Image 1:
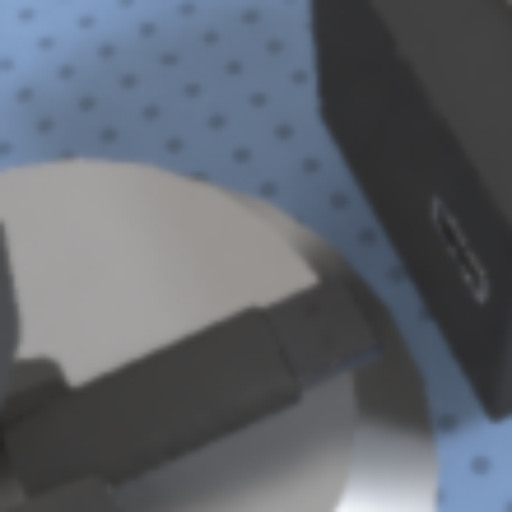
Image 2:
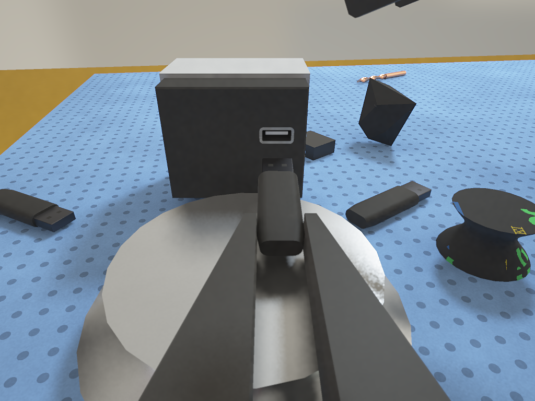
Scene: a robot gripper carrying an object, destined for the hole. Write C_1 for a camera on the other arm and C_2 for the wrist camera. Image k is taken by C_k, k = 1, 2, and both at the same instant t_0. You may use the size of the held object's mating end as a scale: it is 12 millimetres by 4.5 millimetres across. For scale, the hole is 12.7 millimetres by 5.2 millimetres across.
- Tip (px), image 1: (362, 313)
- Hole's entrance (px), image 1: (459, 249)
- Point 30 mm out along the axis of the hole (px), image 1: (247, 338)
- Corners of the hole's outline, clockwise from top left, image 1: (438, 202), (483, 278), (480, 297), (437, 222)
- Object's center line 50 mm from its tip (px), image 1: (20, 470)
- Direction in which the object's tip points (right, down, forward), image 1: [0.90, -0.41, 0.14]
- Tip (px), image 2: (277, 162)
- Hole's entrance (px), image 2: (276, 135)
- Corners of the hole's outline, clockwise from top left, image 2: (261, 129), (291, 129), (291, 141), (262, 141)
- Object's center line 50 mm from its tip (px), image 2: (281, 248)
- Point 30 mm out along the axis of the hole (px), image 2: (278, 165)
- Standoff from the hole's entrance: 14 mm
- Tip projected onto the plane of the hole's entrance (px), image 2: (276, 149)
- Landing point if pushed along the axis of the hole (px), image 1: (457, 272)

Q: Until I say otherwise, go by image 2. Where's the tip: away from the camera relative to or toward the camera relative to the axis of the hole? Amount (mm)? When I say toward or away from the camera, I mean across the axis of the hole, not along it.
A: Away, 6 mm

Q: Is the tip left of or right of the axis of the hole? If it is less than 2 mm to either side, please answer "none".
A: none

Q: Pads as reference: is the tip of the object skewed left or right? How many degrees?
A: 0°

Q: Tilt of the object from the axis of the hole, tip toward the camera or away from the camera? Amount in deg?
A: Toward, 5°

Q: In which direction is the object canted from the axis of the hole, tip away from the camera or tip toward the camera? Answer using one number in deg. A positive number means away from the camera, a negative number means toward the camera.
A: -5

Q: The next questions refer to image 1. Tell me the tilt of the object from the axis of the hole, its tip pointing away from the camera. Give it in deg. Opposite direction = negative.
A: -4

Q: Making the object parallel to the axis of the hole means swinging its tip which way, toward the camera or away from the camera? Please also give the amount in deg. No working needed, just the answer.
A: Away, 4°
